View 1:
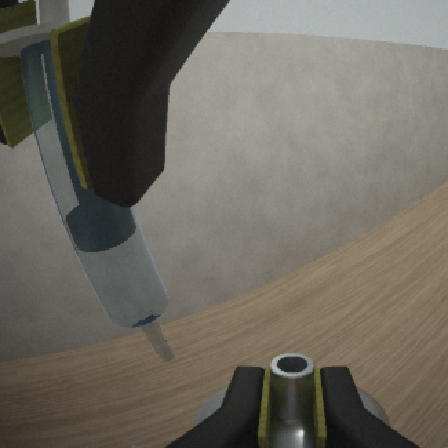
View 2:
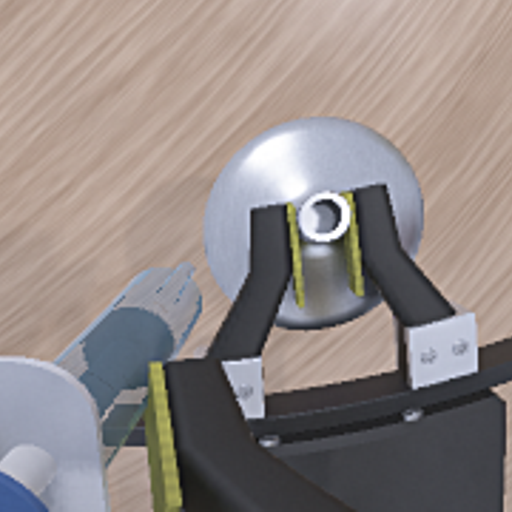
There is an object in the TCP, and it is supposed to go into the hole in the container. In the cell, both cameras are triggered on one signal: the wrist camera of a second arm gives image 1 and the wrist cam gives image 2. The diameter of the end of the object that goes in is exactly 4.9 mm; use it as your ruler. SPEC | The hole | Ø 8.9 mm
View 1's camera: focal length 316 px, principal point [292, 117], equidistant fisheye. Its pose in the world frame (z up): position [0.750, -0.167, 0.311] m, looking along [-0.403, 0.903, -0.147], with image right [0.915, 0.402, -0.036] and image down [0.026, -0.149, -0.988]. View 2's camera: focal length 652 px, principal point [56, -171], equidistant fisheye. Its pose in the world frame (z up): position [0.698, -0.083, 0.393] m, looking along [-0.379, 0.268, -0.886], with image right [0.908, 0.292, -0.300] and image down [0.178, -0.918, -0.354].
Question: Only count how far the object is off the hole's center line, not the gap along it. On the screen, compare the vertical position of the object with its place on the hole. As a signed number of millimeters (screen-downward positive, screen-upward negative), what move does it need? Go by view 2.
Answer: -8.6 mm

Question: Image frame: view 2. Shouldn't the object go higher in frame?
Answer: Yes

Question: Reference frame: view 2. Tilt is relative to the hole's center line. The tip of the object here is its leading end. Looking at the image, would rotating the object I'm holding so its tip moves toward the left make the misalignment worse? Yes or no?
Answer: No

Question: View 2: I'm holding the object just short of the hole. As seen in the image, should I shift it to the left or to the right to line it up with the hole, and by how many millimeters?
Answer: To the right, 33.0 mm

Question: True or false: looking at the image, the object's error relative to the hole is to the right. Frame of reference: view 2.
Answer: False

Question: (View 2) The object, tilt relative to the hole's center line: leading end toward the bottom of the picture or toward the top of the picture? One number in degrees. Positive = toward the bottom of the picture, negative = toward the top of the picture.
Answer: -19
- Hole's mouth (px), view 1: [292, 364]
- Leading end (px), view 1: [168, 356]
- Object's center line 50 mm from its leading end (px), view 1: [91, 193]
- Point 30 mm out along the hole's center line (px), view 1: [292, 272]
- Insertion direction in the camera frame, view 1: [0.00, 0.99, -0.13]
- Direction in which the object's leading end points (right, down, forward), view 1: [0.14, 0.97, 0.19]
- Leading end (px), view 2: [186, 268]
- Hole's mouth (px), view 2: [324, 216]
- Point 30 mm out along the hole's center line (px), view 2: [338, 207]
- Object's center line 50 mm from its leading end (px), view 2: [117, 364]
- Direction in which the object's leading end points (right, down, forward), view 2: [0.40, 0.29, 0.87]
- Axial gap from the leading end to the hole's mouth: 4.5 mm
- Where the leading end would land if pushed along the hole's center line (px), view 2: [188, 268]
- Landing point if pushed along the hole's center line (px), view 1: [170, 368]
